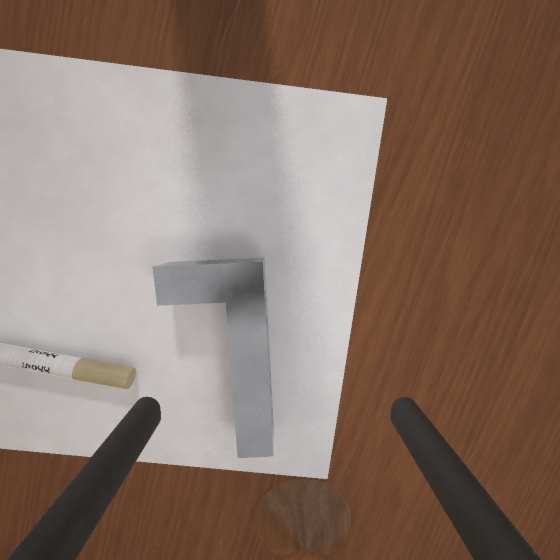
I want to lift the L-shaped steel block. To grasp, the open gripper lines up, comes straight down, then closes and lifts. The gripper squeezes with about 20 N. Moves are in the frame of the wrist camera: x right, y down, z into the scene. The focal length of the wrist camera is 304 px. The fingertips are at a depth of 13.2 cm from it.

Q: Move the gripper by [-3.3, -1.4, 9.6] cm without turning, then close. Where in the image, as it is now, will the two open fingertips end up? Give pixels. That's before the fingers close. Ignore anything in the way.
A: [167, 338] and [300, 338]

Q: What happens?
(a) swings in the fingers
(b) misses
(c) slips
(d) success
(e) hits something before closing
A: d

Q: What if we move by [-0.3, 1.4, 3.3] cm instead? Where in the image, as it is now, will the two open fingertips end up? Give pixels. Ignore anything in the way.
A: [179, 411] and [363, 411]

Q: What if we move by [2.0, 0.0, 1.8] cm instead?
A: [215, 396] and [417, 396]

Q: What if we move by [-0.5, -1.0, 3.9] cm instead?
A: [179, 364] and [357, 364]

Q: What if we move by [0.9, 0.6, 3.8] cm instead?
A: [204, 392] and [382, 393]

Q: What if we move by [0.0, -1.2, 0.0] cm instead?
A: [160, 385] and [390, 385]

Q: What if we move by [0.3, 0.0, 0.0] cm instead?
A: [168, 412] and [397, 412]

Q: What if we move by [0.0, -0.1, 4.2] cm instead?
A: [189, 379] and [364, 379]
